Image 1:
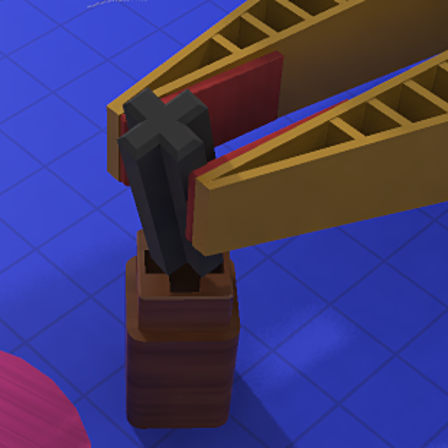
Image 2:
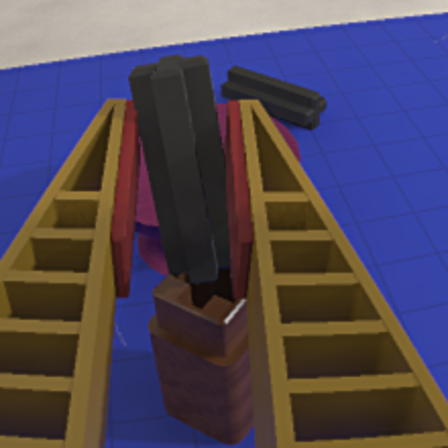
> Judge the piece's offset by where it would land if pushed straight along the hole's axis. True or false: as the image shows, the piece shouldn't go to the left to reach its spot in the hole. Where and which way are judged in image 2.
True

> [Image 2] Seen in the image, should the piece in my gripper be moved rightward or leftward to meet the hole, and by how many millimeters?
Rightward, 0.6 mm

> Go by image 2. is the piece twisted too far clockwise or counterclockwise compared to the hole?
counterclockwise

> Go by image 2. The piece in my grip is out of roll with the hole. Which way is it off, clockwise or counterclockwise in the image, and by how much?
Counterclockwise, by 35°.

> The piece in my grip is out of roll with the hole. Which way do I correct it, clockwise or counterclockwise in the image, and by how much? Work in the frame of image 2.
Clockwise, by 35°.

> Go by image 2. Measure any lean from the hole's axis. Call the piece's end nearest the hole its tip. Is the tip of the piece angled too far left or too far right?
Too far right

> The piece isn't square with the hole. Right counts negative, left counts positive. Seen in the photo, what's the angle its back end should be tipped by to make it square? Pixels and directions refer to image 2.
-4°

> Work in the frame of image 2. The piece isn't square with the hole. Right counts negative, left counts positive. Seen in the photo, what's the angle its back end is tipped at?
4°

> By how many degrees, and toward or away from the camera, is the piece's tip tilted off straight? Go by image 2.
15 degrees, toward the camera.

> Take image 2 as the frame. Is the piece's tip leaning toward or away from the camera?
It's leaning toward the camera.
